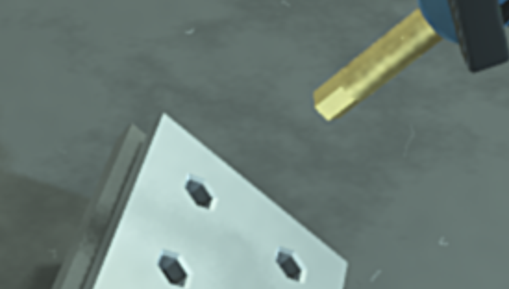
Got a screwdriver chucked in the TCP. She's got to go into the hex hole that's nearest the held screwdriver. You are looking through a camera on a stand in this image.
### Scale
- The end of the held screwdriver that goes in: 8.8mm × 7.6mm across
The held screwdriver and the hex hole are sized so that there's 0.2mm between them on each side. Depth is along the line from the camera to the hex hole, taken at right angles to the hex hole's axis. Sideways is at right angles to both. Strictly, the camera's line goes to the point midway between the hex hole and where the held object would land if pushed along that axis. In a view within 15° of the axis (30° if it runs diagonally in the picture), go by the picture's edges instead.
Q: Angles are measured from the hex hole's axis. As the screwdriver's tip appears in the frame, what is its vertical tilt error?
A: Tip tilted up

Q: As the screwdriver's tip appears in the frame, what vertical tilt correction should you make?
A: Tip tilted down

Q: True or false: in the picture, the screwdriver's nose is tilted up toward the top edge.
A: True

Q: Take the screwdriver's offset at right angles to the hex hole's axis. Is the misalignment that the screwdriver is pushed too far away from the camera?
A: Yes

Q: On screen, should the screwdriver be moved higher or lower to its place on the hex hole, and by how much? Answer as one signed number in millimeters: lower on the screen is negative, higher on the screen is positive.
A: +4.1 mm

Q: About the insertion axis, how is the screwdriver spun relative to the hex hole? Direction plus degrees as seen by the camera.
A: CCW 23°

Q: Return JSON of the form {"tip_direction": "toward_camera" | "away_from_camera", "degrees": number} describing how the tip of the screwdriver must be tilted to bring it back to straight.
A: {"tip_direction": "toward_camera", "degrees": 7}

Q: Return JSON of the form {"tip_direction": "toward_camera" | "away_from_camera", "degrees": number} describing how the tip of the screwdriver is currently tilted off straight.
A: {"tip_direction": "away_from_camera", "degrees": 7}
